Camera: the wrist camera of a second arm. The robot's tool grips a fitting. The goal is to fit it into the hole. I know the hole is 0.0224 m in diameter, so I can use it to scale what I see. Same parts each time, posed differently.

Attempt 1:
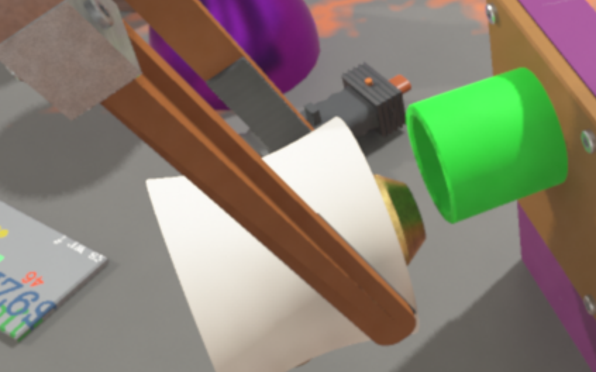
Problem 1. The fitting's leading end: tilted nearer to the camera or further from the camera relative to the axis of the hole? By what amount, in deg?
0.0°
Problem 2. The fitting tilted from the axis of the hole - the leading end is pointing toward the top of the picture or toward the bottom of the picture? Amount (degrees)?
0.0°
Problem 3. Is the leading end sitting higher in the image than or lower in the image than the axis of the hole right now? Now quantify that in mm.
lower, 8.6 mm
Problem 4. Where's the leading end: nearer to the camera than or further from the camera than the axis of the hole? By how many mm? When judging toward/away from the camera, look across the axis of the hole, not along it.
further, 8.5 mm
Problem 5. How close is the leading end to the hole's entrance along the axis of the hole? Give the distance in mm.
5.3 mm

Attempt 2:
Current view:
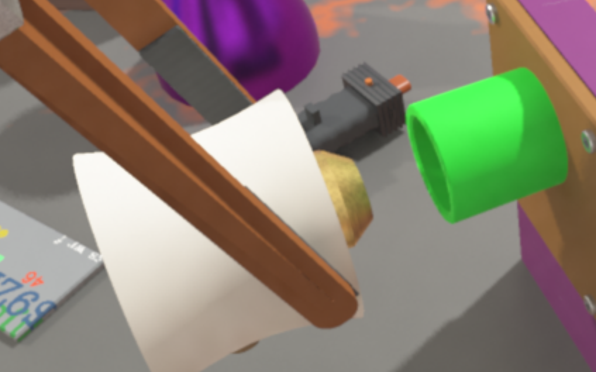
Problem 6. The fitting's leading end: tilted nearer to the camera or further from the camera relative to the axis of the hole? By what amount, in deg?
0.0°
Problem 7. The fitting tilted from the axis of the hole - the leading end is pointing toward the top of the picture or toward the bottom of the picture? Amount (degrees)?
0.0°
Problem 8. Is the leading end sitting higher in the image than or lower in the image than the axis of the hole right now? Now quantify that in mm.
0.0 mm
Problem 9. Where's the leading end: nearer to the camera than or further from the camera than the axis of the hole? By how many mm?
0.0 mm
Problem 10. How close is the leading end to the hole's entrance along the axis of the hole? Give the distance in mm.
15.9 mm

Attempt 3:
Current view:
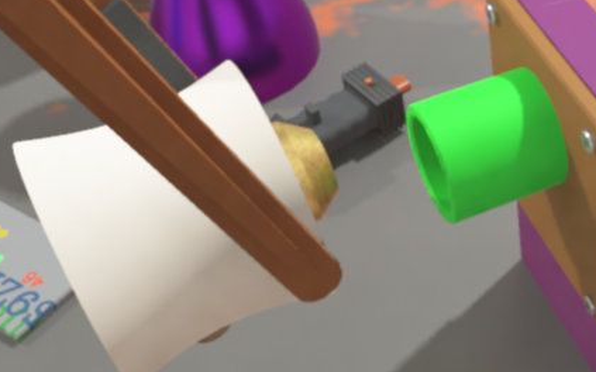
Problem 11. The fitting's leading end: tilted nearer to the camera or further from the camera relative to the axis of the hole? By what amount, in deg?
further, 1.9°
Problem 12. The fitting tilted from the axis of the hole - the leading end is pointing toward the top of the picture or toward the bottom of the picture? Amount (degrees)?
up, 4.4°
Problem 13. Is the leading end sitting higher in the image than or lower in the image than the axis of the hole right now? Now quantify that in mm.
higher, 8.5 mm
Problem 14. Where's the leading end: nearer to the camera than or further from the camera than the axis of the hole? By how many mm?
nearer, 9.1 mm
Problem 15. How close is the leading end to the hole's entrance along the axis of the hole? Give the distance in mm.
22.3 mm

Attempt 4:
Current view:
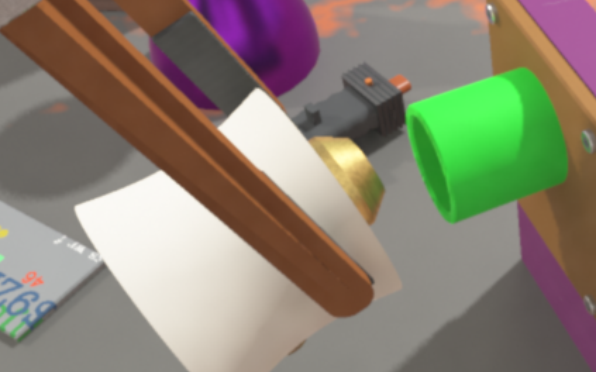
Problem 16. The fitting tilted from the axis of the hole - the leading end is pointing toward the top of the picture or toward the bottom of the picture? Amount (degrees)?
up, 15.5°
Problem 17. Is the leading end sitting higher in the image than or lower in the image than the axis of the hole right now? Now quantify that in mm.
higher, 4.7 mm
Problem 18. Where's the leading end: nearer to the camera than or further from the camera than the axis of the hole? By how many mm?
nearer, 4.4 mm
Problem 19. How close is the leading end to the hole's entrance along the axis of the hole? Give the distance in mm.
13.8 mm

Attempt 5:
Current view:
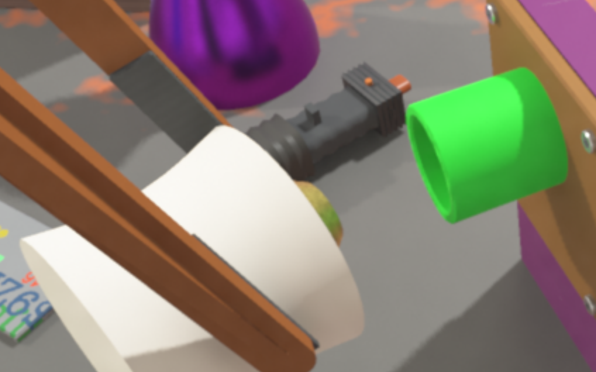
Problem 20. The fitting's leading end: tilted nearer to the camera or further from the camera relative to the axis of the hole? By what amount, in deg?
further, 13.1°
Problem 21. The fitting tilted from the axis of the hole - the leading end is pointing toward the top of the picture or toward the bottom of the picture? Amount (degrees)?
up, 12.9°
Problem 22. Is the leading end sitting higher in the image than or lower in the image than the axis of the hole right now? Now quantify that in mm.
lower, 1.4 mm
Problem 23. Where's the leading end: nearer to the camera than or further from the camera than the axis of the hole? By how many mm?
nearer, 4.6 mm
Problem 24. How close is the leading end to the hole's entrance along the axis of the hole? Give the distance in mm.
25.7 mm

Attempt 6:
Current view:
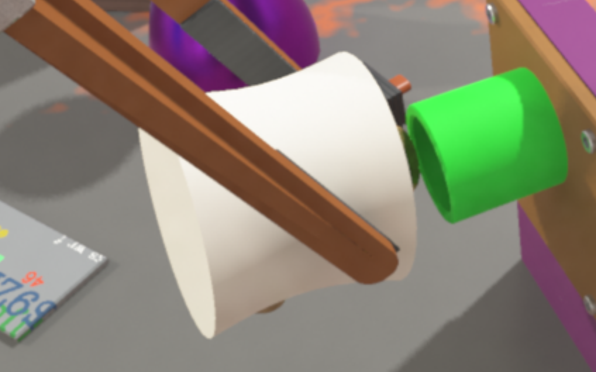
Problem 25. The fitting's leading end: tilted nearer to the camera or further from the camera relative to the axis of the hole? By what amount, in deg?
further, 9.8°
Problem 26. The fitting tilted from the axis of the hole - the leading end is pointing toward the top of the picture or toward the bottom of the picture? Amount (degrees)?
down, 4.9°
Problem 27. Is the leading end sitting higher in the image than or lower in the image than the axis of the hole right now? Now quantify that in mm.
higher, 3.3 mm
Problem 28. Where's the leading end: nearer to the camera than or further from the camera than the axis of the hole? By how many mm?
further, 5.1 mm
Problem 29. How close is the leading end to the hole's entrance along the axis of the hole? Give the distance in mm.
3.4 mm
